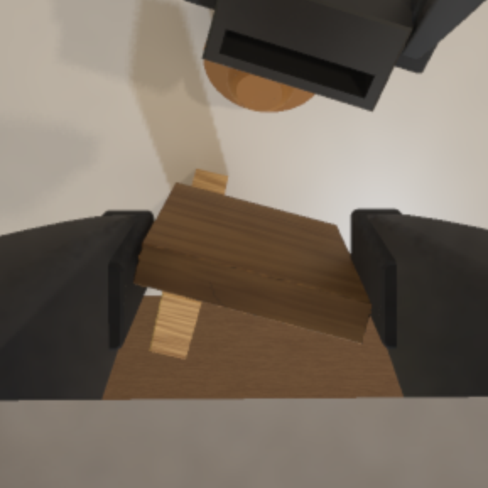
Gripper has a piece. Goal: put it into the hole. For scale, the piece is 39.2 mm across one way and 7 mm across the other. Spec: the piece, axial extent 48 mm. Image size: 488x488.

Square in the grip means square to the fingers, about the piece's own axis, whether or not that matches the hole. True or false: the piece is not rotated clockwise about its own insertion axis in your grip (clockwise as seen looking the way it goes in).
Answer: False
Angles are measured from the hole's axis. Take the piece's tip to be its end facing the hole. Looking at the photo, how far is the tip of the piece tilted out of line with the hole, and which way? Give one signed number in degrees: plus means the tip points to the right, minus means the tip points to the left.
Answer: -4°
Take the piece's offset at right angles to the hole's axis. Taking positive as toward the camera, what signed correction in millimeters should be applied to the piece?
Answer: +22 mm
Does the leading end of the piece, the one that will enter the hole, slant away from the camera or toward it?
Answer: away
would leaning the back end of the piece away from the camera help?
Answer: yes
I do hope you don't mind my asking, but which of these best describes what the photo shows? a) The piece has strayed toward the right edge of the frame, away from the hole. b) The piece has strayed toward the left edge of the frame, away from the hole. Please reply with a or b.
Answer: b
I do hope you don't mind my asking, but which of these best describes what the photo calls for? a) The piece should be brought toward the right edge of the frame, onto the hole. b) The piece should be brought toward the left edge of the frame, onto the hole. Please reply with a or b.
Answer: a
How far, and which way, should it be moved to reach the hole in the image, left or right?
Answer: 3 mm right
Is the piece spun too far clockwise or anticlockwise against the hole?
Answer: anticlockwise
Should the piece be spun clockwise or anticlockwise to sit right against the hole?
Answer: clockwise
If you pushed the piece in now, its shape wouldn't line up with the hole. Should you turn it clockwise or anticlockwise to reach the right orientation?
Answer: Turn it clockwise.
